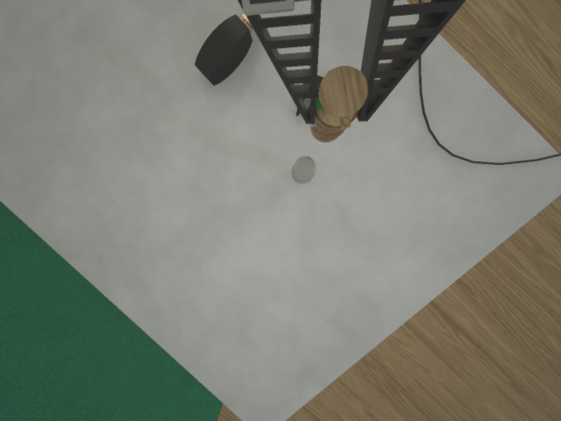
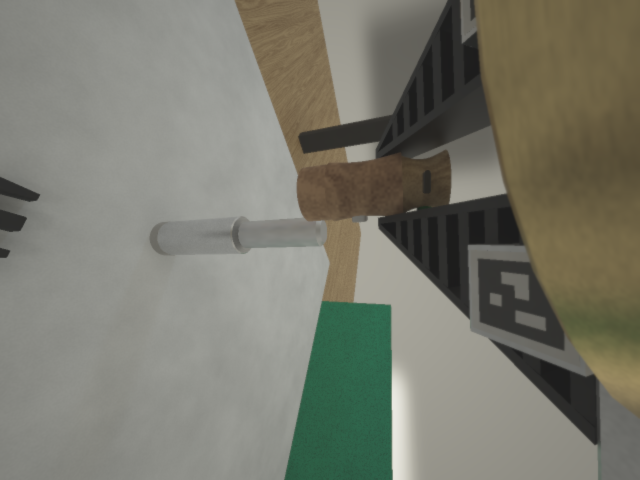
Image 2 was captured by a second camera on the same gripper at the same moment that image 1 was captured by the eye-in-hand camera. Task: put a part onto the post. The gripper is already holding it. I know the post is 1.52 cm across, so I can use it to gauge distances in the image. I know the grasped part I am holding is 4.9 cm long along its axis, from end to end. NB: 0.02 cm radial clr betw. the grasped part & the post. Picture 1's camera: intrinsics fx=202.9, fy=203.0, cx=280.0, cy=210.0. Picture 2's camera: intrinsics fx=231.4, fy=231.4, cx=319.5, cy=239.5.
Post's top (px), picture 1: (304, 166)
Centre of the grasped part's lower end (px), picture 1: (326, 125)
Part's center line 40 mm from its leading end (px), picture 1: (338, 100)
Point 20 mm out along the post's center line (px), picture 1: (306, 163)
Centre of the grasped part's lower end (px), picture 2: (307, 195)
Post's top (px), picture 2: (323, 231)
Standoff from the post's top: 1.6 mm
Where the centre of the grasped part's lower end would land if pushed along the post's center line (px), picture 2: (303, 195)
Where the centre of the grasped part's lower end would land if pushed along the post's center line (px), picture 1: (326, 126)
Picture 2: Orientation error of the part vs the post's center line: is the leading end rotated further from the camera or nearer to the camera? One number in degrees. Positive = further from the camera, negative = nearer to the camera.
0
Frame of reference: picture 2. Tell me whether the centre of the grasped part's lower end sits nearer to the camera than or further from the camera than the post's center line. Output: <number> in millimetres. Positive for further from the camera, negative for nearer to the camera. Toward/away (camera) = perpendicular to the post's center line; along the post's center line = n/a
-24.1
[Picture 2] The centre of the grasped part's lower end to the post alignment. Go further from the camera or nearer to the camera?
Further
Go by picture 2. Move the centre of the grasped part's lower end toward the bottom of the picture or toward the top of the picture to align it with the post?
Down
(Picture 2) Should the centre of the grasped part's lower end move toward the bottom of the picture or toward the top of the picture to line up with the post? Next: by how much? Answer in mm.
Down, 16.6 mm
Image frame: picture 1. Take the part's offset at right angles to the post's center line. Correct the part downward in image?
Yes
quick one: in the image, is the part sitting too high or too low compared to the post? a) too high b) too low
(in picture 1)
a
